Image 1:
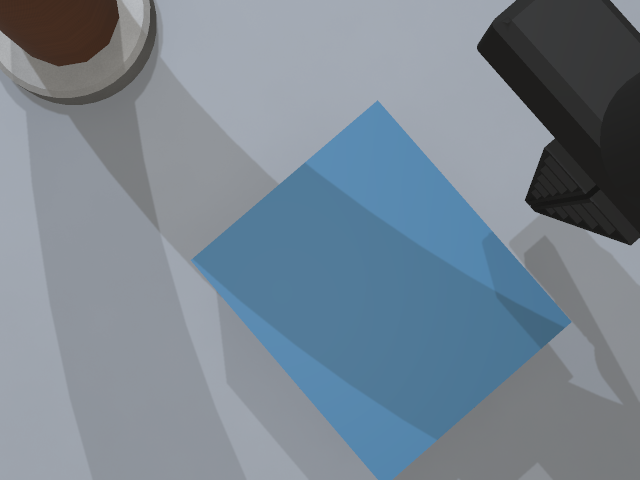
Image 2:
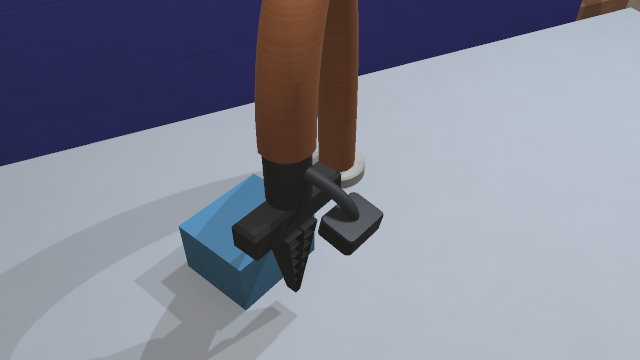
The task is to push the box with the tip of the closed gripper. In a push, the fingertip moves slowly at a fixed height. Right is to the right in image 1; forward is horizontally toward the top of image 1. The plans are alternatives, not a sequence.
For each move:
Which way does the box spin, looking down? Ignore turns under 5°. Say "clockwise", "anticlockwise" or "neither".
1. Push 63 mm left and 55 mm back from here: clockwise
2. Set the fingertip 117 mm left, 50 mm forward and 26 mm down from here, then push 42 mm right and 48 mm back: clockwise
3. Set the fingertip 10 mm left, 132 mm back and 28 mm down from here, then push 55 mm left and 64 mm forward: neither
